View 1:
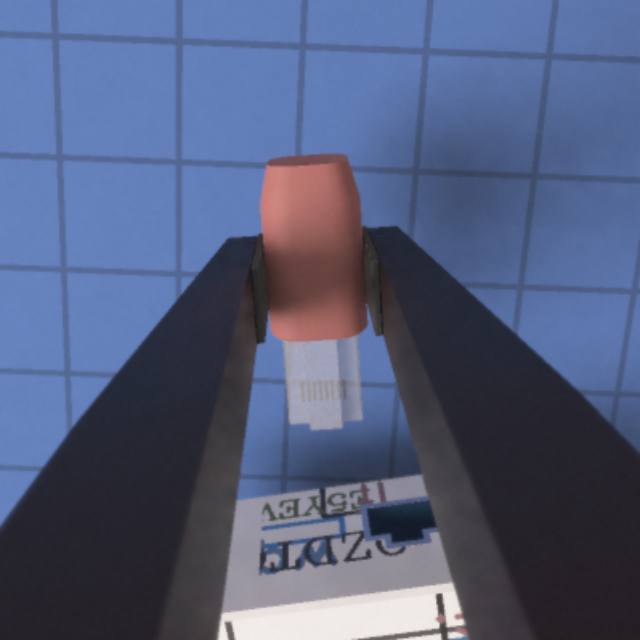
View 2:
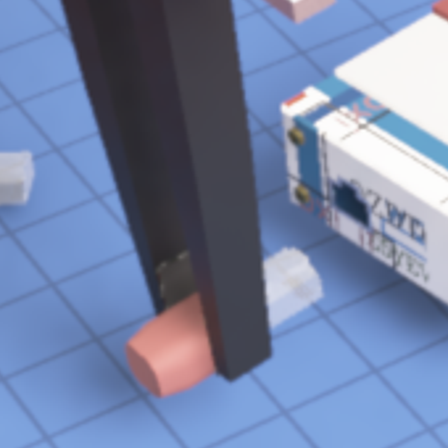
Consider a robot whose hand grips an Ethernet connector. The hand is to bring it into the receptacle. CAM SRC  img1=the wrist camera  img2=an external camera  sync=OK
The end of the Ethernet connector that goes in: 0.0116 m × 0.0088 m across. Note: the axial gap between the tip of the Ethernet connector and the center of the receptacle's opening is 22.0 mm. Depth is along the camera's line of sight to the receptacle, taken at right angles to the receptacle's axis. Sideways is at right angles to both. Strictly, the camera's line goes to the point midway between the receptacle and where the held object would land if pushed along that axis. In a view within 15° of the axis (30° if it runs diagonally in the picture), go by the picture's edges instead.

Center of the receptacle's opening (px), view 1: [403, 517]
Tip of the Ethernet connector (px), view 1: [325, 413]
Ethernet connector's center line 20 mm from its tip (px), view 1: [316, 295]
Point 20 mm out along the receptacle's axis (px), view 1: [388, 413]
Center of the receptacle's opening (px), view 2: [350, 205]
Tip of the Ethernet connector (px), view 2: [305, 271]
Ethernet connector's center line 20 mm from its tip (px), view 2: [228, 318]
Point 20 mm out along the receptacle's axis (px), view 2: [281, 247]
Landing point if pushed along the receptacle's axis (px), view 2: [381, 223]
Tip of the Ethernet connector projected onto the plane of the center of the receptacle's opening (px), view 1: [344, 527]

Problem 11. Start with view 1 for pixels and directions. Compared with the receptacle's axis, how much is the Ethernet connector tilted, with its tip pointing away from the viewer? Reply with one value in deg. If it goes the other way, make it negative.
-4
